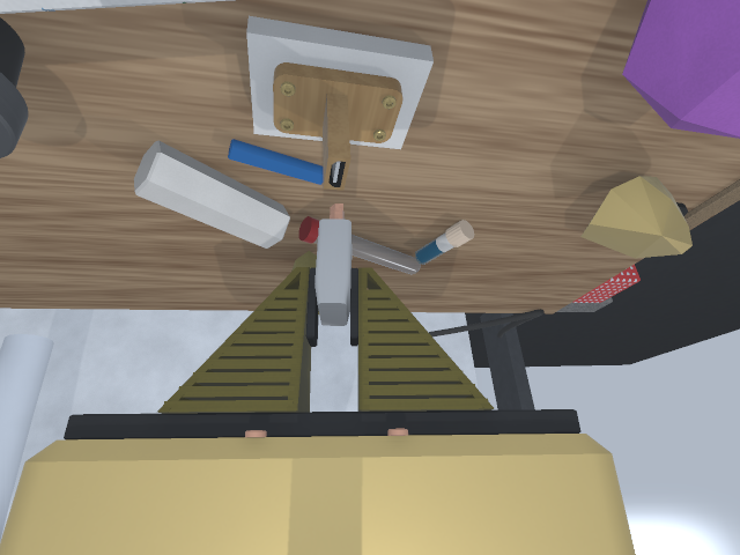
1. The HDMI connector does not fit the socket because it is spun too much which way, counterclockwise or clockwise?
counterclockwise
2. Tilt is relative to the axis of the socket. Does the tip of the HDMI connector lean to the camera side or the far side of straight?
It leans to the far side, by 4°.
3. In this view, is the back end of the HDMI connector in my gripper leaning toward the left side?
Yes
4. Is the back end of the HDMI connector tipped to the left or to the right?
left
